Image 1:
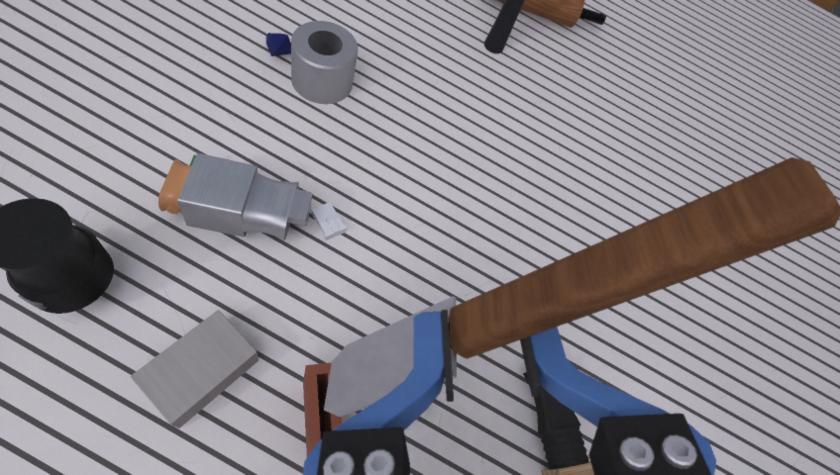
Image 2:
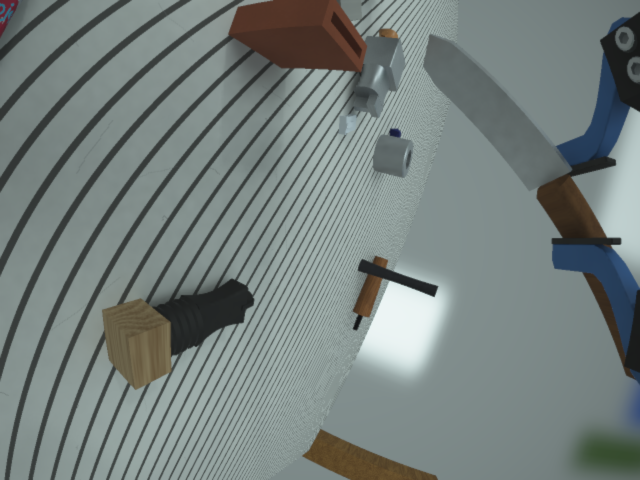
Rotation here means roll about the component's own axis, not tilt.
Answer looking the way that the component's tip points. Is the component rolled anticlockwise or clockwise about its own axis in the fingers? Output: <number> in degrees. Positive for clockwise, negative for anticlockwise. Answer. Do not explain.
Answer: 6
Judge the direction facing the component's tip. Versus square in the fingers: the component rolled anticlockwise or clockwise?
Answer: anticlockwise
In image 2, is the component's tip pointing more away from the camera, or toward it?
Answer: away
